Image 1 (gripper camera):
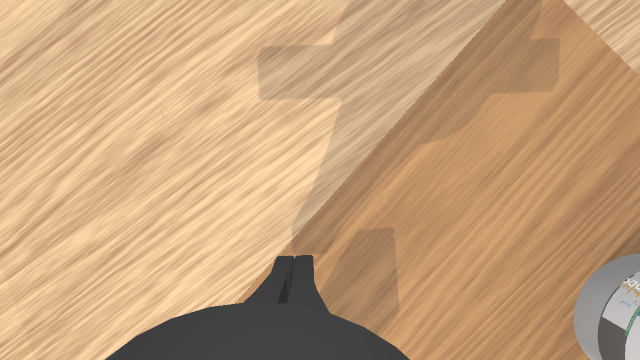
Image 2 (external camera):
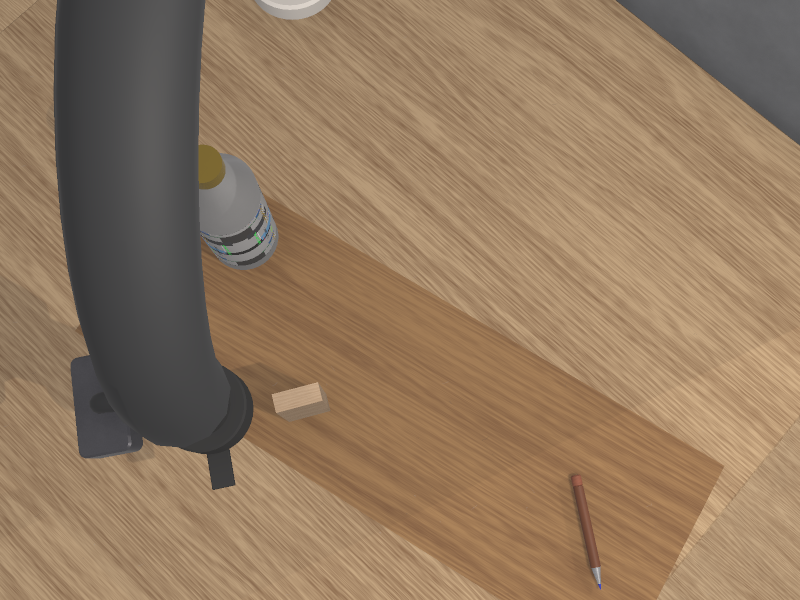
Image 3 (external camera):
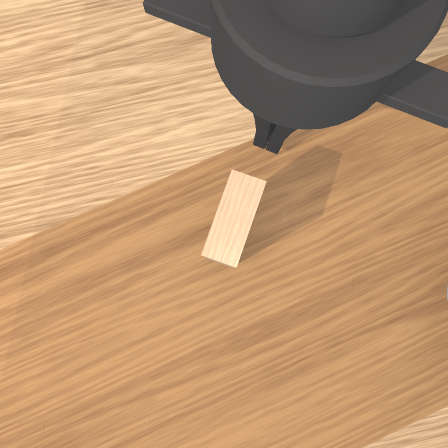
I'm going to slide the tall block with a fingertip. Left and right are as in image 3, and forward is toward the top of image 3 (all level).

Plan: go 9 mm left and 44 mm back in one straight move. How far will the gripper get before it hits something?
About 31 mm
